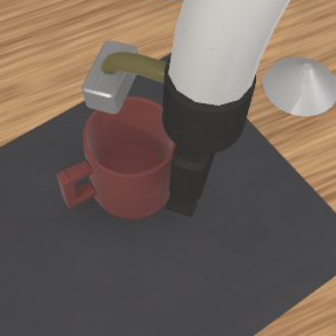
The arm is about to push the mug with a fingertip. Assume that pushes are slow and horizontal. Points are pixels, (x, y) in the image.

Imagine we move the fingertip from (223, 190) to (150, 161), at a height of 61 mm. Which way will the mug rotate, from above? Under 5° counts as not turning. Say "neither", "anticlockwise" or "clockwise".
neither
